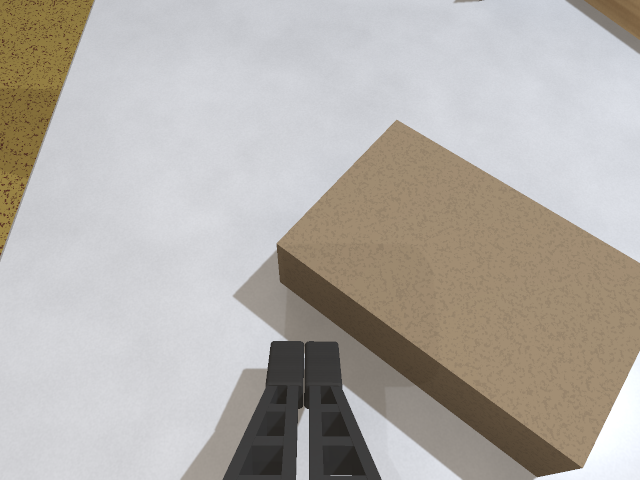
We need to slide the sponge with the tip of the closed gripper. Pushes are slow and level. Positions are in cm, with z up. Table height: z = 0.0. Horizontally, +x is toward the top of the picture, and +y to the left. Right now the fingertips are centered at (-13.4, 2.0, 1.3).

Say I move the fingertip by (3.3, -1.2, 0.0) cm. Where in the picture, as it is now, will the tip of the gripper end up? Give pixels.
(342, 254)

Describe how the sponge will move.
It slides, and turns clockwise by about 20° (seen from above).

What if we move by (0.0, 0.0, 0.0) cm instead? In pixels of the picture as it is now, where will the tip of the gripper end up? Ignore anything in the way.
(305, 352)

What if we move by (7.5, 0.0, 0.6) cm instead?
(307, 141)

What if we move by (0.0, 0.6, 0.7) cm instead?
(281, 344)

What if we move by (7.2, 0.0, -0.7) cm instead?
(307, 171)
